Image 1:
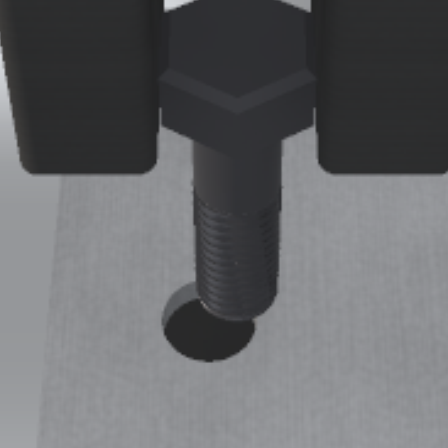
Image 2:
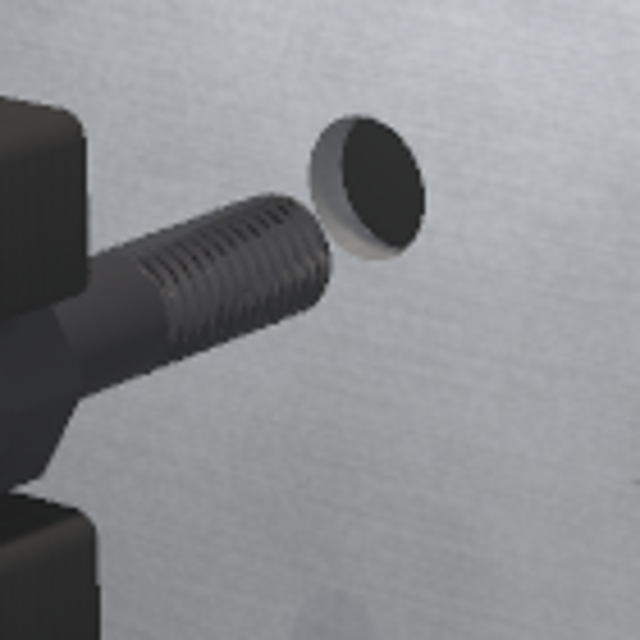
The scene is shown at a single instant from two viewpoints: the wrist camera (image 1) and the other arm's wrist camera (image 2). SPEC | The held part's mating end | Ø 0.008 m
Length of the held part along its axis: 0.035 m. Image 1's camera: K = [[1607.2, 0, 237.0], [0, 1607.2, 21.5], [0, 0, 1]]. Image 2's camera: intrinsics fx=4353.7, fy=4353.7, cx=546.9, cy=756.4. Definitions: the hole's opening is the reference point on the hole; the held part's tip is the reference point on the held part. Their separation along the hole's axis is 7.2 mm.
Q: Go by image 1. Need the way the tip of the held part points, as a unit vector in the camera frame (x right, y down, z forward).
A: [0.00, 0.69, 0.72]
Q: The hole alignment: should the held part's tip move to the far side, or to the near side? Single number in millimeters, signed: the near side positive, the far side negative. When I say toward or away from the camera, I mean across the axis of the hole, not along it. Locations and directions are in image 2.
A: 2
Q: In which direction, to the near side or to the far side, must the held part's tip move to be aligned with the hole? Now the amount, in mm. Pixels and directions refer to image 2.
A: Near side, 2 mm
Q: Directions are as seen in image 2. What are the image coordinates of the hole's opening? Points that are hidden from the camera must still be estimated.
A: (366, 188)
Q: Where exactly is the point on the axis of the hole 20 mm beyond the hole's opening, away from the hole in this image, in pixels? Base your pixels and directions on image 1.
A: (206, 203)
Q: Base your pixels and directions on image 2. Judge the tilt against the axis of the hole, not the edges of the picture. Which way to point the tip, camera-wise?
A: Toward the camera.
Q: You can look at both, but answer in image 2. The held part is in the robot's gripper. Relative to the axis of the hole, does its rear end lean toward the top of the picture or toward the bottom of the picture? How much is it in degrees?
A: Down, 1.0°
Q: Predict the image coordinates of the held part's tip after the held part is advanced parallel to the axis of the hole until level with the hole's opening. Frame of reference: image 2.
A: (354, 227)
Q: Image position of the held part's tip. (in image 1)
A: (237, 288)
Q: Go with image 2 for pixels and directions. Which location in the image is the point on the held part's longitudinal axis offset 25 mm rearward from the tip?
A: (28, 348)
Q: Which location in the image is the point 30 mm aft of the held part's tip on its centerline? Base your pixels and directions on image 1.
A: (237, 79)
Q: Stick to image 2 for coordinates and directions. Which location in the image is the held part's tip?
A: (284, 252)
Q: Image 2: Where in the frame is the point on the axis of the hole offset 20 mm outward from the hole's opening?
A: (162, 257)
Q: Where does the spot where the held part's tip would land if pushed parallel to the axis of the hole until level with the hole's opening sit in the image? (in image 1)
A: (237, 327)
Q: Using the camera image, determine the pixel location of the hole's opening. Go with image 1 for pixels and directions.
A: (209, 319)
